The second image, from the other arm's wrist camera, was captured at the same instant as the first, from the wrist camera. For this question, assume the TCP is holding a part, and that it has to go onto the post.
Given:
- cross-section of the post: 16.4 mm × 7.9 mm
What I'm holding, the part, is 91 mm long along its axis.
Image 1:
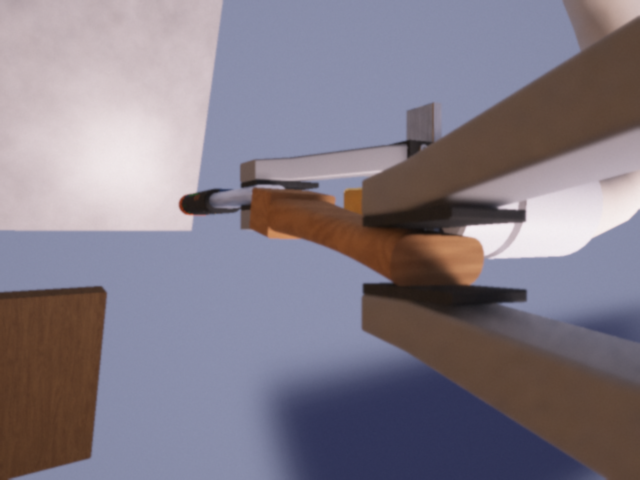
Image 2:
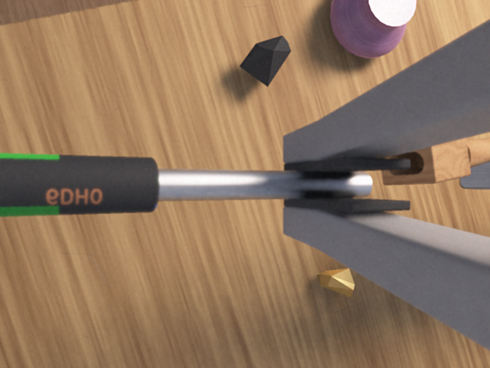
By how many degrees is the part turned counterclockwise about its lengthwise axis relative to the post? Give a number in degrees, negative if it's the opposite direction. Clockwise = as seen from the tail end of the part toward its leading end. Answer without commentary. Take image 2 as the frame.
-1
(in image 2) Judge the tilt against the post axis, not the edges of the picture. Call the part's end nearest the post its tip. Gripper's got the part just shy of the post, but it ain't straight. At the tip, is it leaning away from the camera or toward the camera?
Toward
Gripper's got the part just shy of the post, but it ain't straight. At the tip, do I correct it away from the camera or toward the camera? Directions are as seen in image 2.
Away
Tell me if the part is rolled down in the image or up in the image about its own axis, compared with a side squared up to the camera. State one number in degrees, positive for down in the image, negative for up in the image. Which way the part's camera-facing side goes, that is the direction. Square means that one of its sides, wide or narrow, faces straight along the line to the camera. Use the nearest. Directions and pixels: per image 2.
4
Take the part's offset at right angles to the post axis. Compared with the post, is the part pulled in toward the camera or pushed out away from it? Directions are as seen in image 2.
Pushed out
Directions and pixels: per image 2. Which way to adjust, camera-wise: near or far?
Near.
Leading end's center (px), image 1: (281, 209)
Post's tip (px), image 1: (269, 194)
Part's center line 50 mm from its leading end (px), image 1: (347, 231)
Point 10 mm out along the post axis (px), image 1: (278, 193)
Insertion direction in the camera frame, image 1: [-0.47, -0.02, 0.88]
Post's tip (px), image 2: (353, 184)
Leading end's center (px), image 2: (404, 164)
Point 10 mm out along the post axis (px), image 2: (377, 184)
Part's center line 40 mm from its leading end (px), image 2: (473, 151)
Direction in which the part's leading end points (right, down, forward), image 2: [-0.88, 0.15, -0.45]
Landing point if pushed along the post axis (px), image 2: (337, 162)
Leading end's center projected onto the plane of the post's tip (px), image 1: (251, 211)
